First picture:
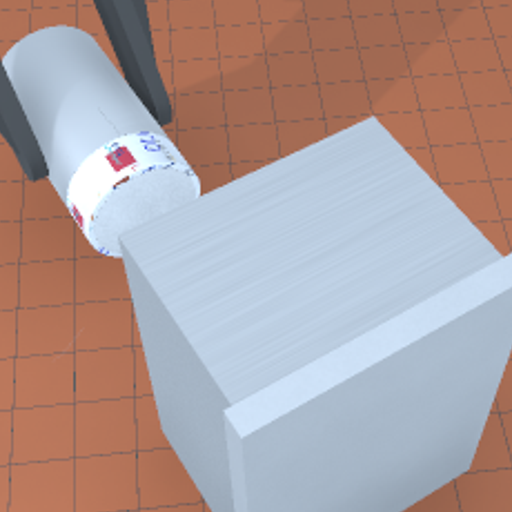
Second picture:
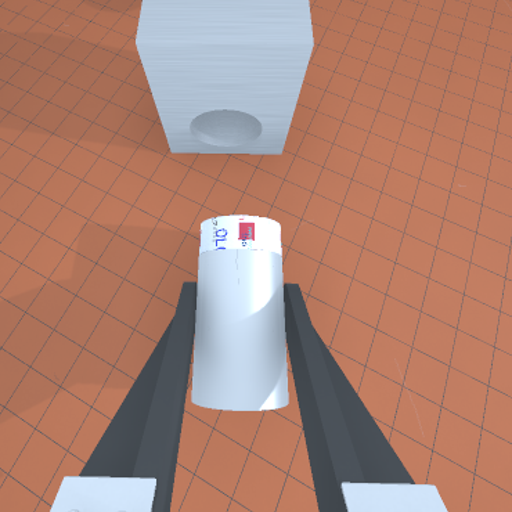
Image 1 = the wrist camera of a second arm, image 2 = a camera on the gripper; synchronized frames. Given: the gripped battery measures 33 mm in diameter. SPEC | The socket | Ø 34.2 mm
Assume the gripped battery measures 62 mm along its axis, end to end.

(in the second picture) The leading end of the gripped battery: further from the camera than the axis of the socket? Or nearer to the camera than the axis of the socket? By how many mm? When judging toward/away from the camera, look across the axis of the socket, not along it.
0.0 mm
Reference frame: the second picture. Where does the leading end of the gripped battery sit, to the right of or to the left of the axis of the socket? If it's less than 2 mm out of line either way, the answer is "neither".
right
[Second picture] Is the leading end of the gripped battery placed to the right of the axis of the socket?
yes
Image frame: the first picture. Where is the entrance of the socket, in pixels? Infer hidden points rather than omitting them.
(258, 325)
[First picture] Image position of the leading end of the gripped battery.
(146, 212)
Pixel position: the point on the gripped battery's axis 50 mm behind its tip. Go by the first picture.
(65, 96)
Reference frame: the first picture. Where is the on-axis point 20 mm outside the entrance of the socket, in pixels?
(217, 269)
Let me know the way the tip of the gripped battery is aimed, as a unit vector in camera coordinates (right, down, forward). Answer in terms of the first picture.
[0.54, 0.70, -0.47]
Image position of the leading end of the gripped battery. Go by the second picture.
(240, 226)
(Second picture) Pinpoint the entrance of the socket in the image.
(226, 129)
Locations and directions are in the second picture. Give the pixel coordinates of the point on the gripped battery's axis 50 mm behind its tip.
(239, 364)
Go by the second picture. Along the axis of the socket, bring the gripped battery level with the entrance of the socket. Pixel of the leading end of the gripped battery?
(240, 129)
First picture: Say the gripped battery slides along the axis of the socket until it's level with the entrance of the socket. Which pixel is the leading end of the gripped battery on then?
(234, 338)
